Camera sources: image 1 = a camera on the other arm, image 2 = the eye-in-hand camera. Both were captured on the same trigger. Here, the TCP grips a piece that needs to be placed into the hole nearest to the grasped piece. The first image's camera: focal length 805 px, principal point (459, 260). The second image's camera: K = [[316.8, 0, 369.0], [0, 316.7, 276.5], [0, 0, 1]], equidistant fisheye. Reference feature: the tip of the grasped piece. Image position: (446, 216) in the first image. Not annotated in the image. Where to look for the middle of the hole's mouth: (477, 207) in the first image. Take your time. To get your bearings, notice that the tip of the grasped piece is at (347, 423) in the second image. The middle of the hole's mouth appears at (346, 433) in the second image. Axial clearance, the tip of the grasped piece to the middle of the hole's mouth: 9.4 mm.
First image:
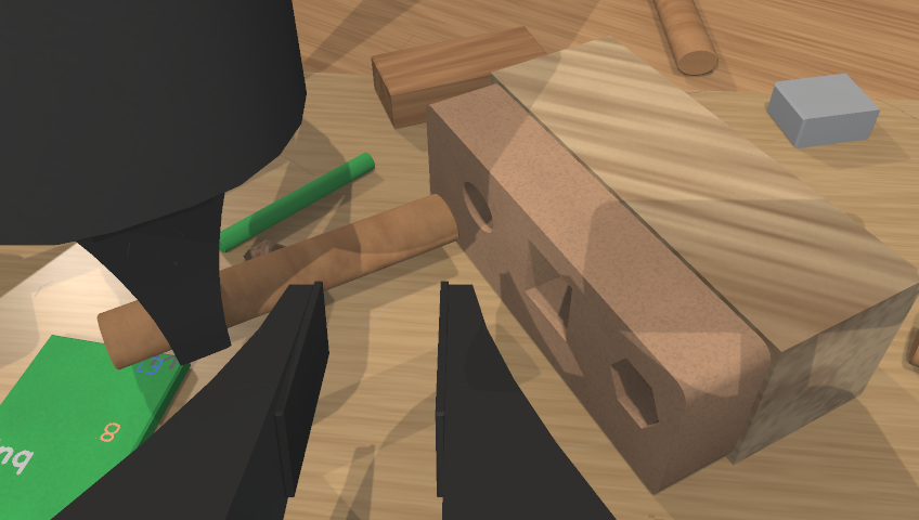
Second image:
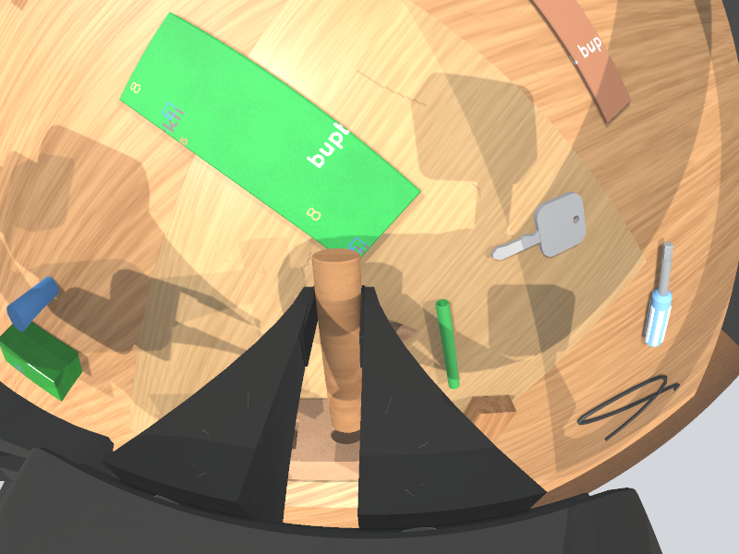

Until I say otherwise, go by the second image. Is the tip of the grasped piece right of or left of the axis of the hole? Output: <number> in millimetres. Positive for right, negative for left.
+0.9

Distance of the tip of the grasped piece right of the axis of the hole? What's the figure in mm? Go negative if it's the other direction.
+0.9
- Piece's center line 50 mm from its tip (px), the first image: (273, 280)

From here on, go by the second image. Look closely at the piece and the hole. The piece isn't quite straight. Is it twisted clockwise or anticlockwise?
clockwise

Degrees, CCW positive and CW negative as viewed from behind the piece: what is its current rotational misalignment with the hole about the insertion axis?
-3°
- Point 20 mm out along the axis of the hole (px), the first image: (413, 231)
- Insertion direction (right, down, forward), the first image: [0.88, -0.35, 0.32]
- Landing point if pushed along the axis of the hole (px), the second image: (348, 433)
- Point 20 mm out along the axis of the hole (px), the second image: (344, 411)
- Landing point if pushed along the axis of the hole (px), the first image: (476, 205)
